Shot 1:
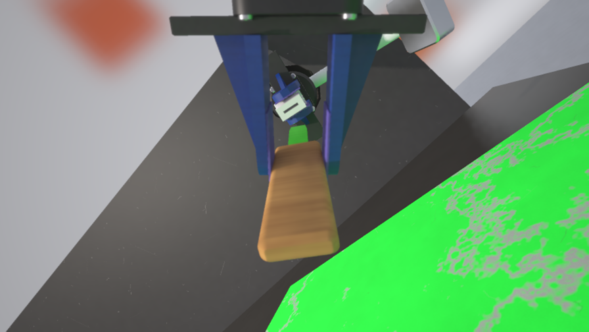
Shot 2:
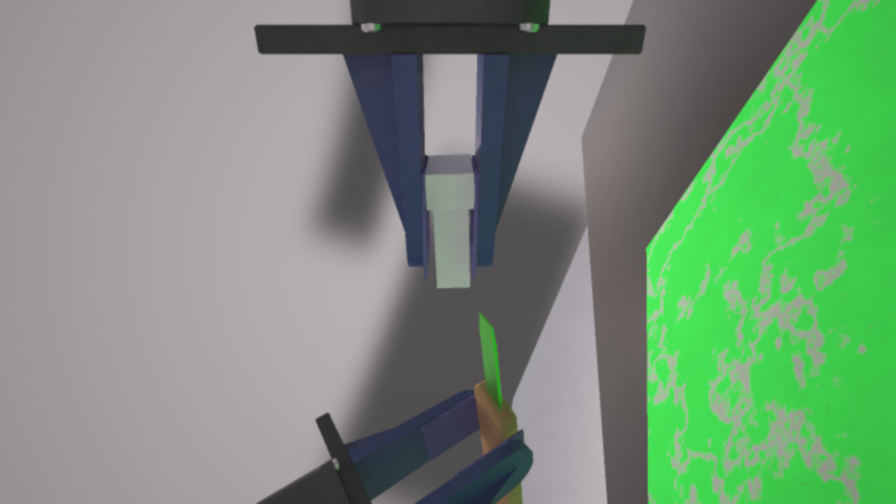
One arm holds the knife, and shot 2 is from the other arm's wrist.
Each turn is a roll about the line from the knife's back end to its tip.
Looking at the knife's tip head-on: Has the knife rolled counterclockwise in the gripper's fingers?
no
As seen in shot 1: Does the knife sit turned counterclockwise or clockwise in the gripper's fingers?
counterclockwise
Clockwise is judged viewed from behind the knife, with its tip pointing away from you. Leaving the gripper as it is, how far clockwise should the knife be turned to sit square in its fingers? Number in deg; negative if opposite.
10
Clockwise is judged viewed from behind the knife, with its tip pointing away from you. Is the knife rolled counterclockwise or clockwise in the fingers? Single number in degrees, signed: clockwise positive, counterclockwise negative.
-10
